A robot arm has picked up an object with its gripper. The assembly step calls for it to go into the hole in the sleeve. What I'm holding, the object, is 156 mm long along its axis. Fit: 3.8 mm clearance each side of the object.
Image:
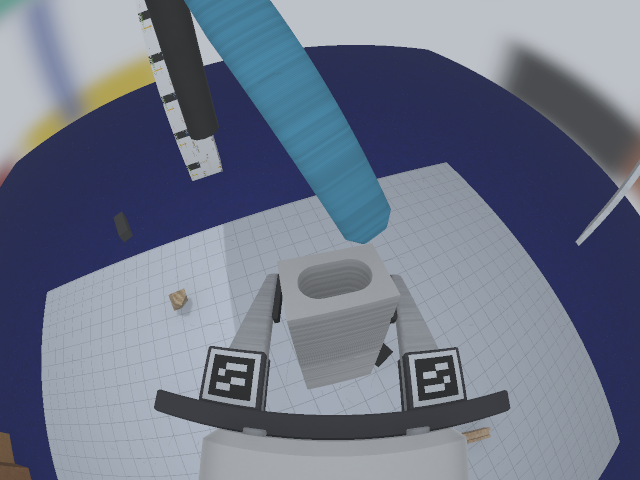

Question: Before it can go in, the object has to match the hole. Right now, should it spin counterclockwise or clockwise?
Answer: clockwise
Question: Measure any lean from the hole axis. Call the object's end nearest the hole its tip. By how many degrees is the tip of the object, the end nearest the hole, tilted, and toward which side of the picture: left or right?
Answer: 28° to the right
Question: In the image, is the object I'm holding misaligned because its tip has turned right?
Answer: Yes
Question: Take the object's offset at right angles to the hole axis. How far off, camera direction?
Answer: 4.6 mm too far from the camera.
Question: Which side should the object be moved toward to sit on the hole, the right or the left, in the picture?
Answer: left
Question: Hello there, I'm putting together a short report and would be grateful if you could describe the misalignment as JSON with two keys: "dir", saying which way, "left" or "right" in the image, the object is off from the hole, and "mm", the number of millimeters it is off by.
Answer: {"dir": "right", "mm": 9.4}
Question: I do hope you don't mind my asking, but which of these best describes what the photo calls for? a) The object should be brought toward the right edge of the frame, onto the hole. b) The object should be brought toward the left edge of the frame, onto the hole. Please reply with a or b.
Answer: b
